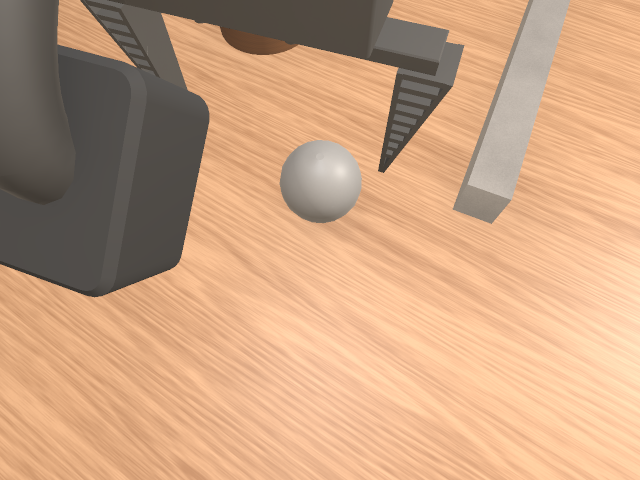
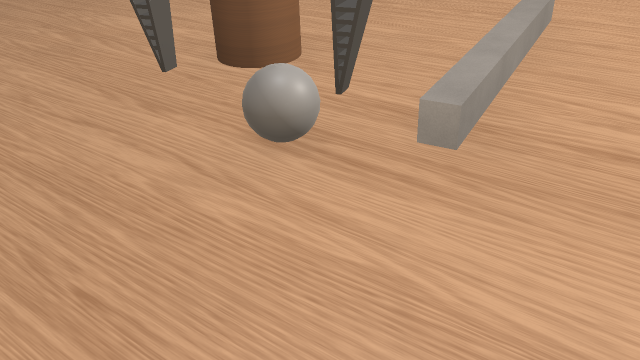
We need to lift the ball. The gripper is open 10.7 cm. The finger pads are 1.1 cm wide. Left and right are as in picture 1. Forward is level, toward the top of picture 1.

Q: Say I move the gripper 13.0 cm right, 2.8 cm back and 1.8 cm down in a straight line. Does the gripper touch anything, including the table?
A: Yes.
